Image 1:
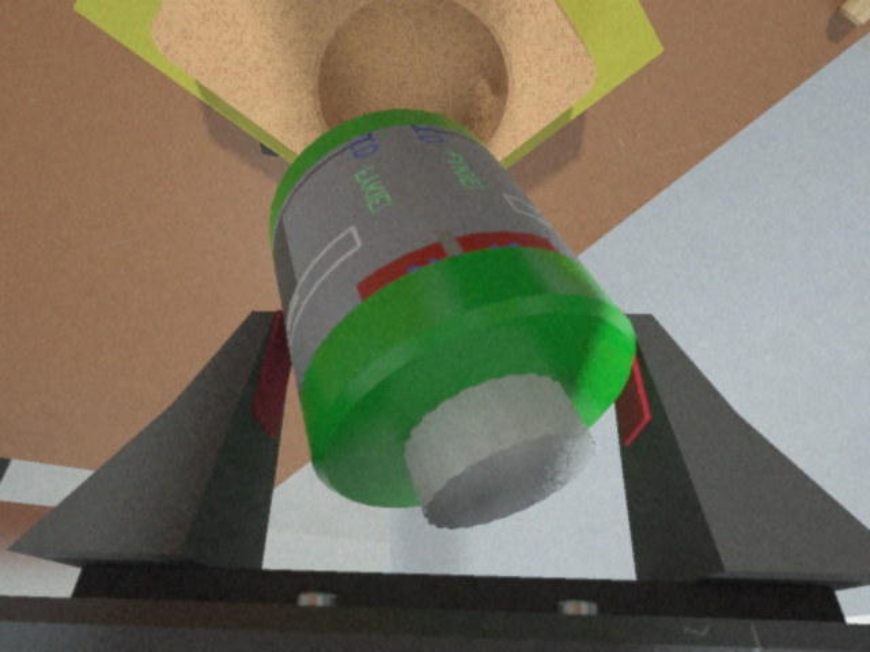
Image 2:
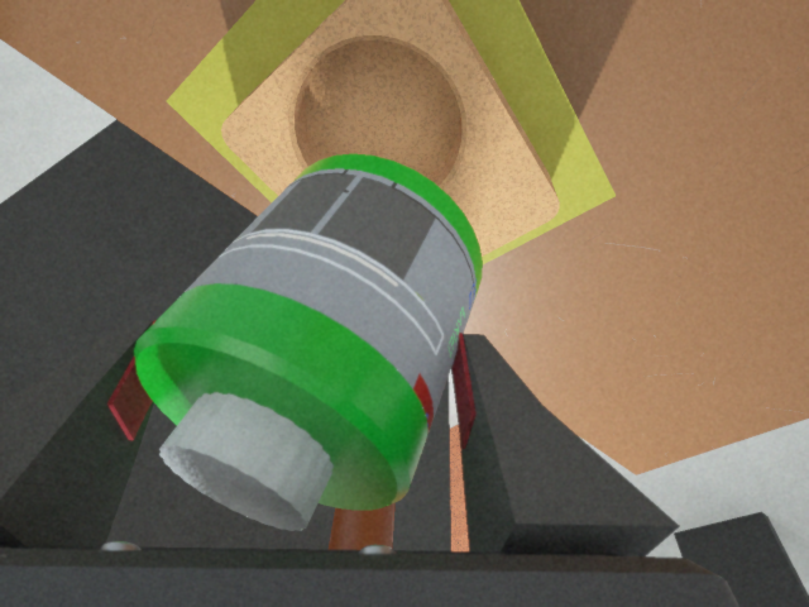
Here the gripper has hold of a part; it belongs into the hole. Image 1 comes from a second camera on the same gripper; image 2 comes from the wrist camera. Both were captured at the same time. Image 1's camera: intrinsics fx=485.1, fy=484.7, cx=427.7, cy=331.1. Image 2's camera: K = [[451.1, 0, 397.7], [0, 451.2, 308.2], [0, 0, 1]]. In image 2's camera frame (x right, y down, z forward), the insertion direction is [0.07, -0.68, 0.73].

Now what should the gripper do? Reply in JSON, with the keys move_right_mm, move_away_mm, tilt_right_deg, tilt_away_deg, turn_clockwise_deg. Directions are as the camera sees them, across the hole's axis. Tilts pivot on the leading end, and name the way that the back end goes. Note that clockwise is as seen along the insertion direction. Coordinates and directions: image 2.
{"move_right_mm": -9.6, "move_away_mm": -3.9, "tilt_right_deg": 15, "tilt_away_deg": -7, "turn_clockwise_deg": 0}
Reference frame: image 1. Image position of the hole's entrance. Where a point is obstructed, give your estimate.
[414, 103]
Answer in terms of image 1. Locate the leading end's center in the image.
[390, 224]
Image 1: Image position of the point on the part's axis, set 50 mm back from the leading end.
[451, 356]
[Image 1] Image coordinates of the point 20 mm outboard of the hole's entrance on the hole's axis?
[416, 133]
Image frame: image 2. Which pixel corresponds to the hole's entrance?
[377, 136]
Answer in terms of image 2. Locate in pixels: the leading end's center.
[380, 249]
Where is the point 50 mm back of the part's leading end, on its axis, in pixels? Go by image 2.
[305, 372]
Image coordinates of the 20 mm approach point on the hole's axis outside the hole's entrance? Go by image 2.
[371, 157]
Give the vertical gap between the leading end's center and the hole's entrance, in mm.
72.5 mm
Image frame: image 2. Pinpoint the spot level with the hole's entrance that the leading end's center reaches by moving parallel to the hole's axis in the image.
[397, 150]
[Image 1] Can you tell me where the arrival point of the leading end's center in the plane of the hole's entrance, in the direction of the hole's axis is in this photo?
[389, 90]
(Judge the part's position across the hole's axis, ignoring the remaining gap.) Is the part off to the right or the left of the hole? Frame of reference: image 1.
It's off to the left.
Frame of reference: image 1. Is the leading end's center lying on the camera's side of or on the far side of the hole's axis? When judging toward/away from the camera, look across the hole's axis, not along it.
Camera's side
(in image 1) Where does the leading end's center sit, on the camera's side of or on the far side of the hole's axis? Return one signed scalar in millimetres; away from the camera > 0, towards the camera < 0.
-4.9
